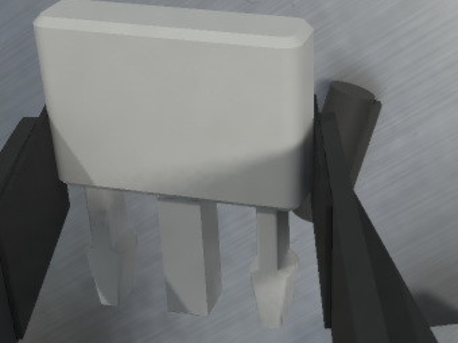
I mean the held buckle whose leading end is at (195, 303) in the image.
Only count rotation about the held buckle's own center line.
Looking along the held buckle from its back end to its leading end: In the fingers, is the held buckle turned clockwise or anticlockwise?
Clockwise
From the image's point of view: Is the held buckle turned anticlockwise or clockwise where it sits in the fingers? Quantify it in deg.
Clockwise, 16.7°
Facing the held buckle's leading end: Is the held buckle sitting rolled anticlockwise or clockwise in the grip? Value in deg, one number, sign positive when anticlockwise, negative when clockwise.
16.7
